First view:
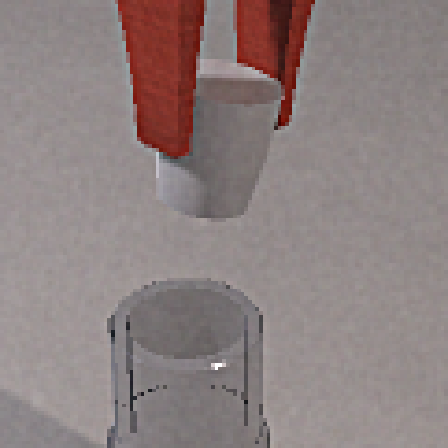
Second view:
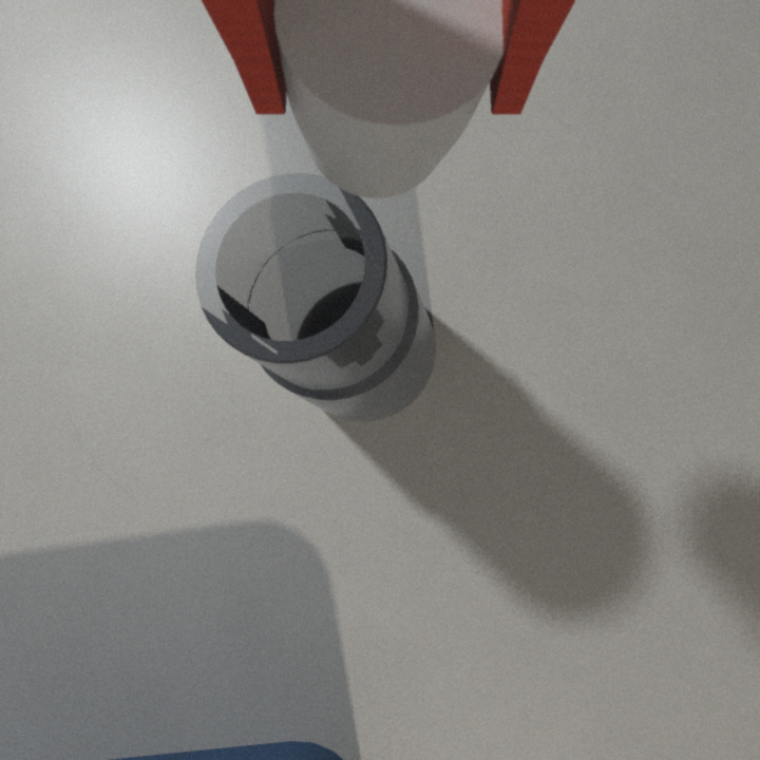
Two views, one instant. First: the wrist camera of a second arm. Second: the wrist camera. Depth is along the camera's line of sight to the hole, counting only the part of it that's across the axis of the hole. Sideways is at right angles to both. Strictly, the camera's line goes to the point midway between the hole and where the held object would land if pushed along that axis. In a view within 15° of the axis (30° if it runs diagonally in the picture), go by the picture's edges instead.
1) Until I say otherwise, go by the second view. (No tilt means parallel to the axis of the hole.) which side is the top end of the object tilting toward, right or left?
right
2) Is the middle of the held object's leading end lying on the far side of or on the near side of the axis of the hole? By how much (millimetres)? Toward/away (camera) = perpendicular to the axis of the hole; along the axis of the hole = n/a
Far side, 3.5 mm
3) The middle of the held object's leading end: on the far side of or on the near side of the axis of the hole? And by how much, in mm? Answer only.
Far side, 3.5 mm
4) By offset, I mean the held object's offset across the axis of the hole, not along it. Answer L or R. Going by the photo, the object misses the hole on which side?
R
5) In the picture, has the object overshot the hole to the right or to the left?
It has overshot to the right.
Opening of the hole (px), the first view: (186, 322)
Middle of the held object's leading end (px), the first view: (202, 199)
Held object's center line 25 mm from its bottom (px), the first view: (222, 82)
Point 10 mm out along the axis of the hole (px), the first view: (185, 280)
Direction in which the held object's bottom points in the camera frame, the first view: [-0.18, 0.88, 0.43]
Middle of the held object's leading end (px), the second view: (374, 132)
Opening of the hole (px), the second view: (289, 265)
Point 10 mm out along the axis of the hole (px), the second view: (270, 244)
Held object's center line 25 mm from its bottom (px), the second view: (391, 18)
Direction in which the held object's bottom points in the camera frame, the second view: [-0.09, 0.17, 0.98]
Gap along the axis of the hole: 15.6 mm
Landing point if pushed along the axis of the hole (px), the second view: (391, 179)
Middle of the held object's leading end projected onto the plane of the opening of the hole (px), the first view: (203, 263)
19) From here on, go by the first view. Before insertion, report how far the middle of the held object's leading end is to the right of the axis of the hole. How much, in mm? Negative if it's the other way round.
3.5
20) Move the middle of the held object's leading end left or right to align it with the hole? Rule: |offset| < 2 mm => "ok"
Left
